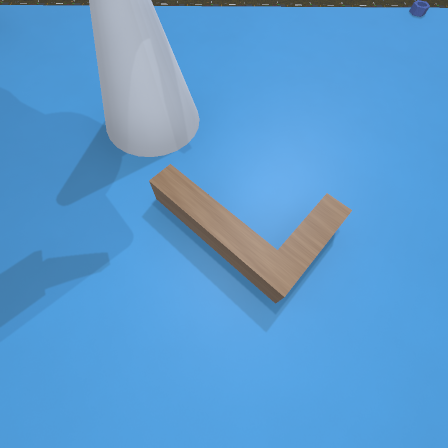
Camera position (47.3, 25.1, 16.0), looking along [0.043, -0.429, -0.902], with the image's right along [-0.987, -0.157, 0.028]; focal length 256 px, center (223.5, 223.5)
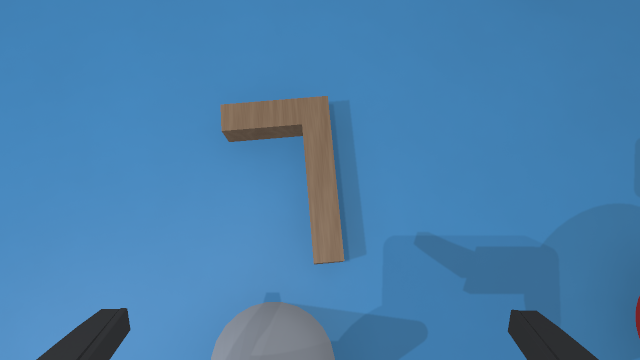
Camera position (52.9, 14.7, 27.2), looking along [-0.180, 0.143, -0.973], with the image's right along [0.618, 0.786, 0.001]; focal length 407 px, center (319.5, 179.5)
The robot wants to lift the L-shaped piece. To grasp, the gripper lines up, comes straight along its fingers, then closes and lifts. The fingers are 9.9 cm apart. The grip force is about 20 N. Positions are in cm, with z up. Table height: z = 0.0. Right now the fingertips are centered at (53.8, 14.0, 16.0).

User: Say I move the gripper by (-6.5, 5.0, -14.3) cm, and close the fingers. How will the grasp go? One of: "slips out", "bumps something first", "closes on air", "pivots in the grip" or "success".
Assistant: success

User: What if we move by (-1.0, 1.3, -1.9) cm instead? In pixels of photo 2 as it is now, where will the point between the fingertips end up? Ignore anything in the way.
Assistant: (332, 260)

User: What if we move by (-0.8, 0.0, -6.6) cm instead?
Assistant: (307, 286)

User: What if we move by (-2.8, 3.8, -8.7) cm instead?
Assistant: (343, 204)

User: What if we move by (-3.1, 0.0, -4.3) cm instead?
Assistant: (268, 239)

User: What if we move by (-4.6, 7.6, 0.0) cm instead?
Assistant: (420, 36)

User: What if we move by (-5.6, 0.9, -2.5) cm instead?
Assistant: (240, 162)
